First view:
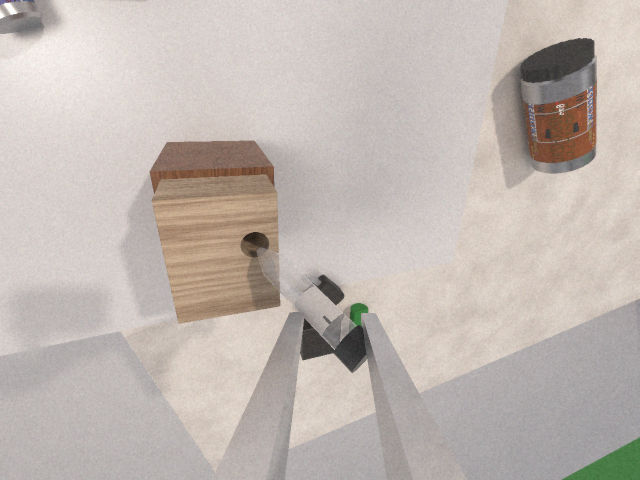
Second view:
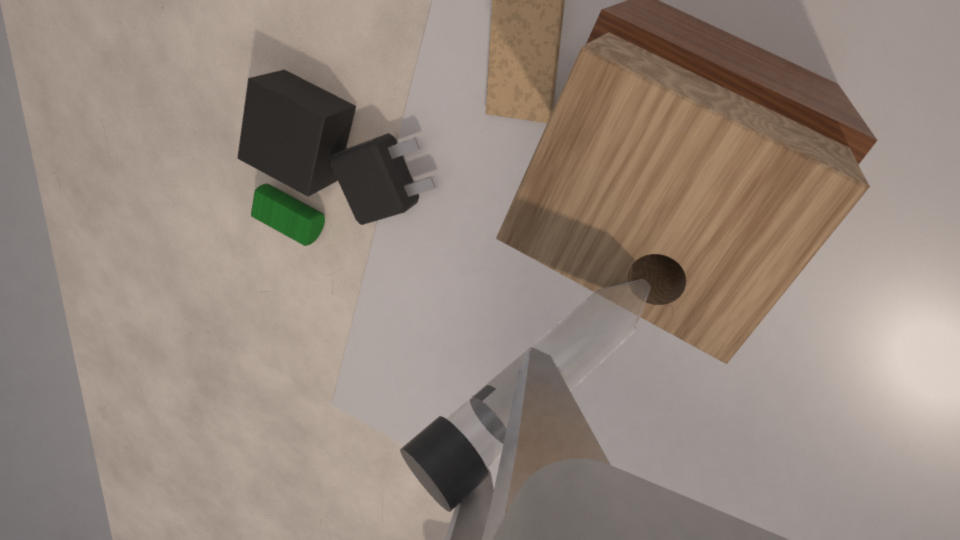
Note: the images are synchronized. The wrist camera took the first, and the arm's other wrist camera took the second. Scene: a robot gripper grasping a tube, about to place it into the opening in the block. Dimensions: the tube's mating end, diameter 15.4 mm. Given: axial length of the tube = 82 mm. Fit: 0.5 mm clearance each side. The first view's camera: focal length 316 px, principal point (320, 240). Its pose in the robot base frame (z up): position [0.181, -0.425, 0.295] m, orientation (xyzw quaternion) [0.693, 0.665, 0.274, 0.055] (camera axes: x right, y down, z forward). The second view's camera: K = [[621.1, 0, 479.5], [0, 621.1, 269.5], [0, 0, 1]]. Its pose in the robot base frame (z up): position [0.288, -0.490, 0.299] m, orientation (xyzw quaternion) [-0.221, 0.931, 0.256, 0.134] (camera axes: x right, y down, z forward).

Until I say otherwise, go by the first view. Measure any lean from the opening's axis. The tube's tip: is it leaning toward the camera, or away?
toward

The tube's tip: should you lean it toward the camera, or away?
away

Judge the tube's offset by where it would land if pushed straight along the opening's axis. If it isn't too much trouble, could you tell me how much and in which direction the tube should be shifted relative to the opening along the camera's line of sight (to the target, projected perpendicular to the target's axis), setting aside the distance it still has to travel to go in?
2.6 mm toward the camera

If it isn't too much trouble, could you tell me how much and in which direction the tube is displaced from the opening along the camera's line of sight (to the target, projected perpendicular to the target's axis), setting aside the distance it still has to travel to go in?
2.6 mm away from the camera

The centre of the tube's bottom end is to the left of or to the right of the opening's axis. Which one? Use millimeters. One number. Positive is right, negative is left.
1.4

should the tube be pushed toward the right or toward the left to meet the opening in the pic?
toward the left
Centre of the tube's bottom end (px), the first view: (259, 250)
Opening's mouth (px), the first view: (255, 244)
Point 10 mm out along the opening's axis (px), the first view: (257, 253)
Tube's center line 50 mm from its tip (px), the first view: (318, 310)
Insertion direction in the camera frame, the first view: [-0.31, -0.44, 0.84]
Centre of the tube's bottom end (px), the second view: (644, 284)
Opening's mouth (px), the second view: (656, 279)
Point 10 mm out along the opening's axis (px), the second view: (651, 295)
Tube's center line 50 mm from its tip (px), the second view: (521, 394)
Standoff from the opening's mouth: 2.4 mm
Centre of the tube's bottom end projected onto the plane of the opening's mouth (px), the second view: (646, 281)
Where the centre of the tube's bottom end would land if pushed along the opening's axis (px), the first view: (258, 248)

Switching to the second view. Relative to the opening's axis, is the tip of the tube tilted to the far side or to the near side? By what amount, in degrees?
Near side, 24 degrees

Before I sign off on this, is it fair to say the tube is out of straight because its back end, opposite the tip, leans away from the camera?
Yes

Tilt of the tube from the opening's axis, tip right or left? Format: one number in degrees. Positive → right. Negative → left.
25

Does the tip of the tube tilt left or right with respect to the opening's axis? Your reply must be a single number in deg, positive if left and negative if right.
-25
